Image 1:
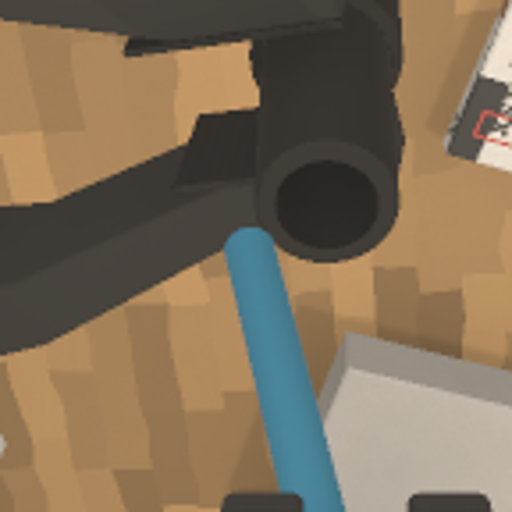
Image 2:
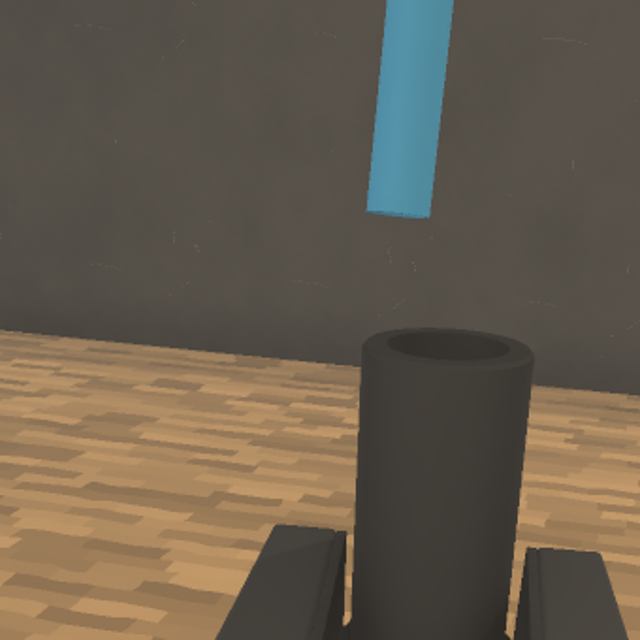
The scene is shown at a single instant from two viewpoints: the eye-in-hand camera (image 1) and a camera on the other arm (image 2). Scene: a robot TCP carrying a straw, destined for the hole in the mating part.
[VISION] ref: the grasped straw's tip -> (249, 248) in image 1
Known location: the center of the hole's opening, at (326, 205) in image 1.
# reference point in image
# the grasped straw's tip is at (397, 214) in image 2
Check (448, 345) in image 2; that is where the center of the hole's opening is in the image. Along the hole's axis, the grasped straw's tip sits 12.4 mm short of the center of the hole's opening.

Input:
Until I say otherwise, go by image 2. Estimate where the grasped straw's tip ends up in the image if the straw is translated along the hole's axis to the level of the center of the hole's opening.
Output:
(390, 360)
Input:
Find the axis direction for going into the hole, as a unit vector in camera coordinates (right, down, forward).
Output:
[-0.04, 0.92, 0.40]
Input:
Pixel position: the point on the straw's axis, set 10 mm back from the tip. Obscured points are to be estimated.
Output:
(411, 87)
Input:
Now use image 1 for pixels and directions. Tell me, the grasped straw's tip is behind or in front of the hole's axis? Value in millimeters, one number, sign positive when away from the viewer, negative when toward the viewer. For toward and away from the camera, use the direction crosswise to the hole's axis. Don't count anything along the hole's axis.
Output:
-3
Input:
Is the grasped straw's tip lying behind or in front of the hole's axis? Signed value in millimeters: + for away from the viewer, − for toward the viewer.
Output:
-3
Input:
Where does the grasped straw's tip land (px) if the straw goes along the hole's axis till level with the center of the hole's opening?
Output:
(252, 182)
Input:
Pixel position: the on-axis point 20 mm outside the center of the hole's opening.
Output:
(327, 316)
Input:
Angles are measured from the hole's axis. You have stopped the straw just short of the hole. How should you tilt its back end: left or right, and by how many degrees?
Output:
Left, 10°
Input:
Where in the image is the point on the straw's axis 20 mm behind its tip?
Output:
(279, 369)
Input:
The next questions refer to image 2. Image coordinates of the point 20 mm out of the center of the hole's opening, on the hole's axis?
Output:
(464, 117)
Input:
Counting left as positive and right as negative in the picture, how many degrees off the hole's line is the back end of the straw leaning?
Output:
-3°
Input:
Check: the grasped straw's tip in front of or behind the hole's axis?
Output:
in front
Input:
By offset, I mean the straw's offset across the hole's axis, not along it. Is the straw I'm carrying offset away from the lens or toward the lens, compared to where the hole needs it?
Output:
It's offset toward the lens.
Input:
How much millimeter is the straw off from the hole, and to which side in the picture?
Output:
5 mm to the left
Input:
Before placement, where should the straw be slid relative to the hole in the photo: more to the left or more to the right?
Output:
It should be slid more to the right.
